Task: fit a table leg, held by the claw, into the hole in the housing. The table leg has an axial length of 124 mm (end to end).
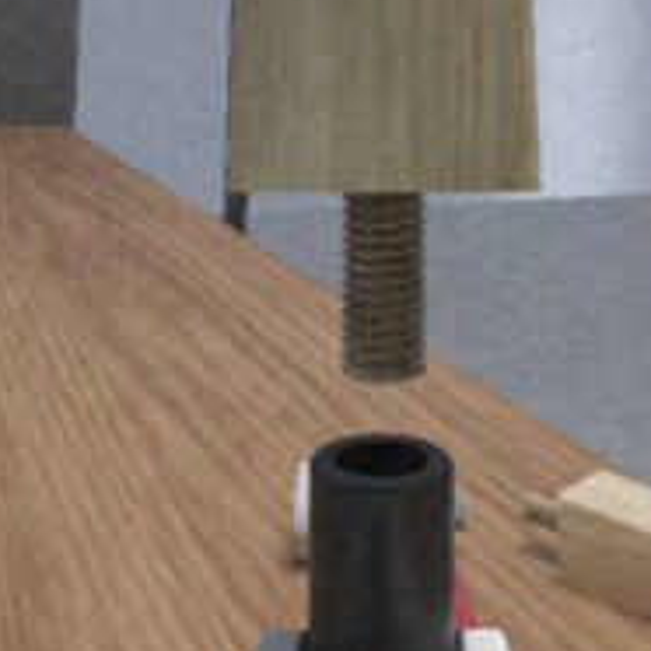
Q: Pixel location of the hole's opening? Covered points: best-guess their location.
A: [381, 458]

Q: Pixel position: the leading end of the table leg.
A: [383, 371]

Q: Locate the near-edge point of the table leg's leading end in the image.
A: [383, 385]

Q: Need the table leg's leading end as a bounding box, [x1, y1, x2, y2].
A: [341, 358, 426, 385]

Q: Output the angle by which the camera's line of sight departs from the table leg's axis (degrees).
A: 72°

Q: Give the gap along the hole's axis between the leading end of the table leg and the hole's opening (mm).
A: 8.9 mm

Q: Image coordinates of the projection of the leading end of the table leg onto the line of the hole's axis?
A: [381, 377]

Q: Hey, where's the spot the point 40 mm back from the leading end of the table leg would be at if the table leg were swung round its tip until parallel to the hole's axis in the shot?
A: [383, 16]

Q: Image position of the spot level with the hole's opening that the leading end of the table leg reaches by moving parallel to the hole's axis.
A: [383, 451]

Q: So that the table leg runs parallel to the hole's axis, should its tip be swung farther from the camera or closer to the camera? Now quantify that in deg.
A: 0°

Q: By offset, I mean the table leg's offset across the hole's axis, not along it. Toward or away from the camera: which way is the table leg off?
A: Away from the camera

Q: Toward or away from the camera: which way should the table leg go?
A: Toward the camera
